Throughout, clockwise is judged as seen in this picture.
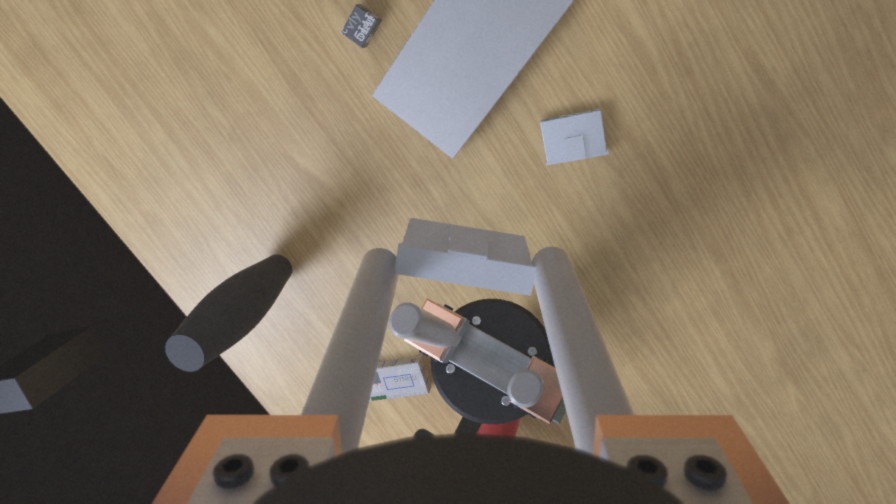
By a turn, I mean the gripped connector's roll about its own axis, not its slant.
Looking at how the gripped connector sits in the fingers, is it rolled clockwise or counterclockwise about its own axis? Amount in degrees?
clockwise, 10.0°

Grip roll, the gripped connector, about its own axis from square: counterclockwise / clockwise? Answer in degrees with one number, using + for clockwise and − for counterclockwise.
10.0
